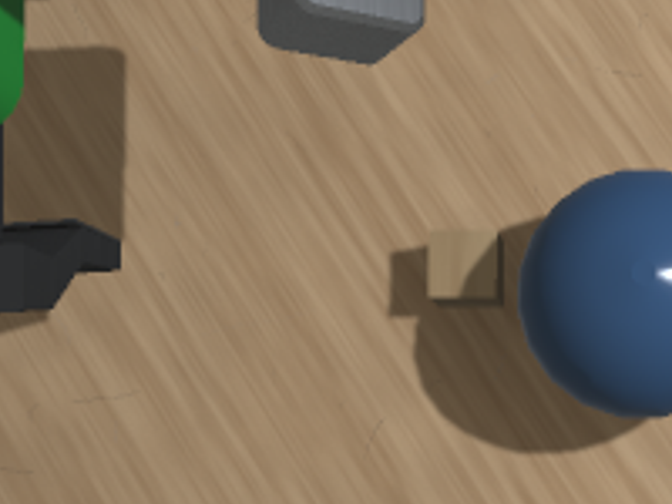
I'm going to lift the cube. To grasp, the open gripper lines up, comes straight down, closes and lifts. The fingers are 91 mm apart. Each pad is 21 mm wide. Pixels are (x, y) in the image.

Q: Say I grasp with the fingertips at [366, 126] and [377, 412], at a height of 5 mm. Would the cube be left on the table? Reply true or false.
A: true
